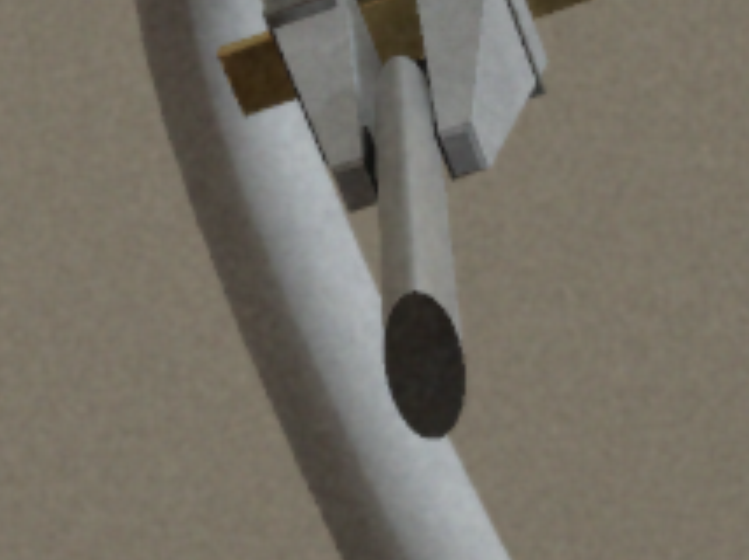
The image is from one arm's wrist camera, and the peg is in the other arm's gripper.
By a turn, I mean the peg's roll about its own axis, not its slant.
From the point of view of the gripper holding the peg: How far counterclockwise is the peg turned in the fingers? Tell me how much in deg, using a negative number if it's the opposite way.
13

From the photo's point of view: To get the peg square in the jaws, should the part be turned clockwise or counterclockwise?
Counterclockwise

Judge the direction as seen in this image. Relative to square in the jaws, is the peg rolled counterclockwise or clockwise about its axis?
Clockwise
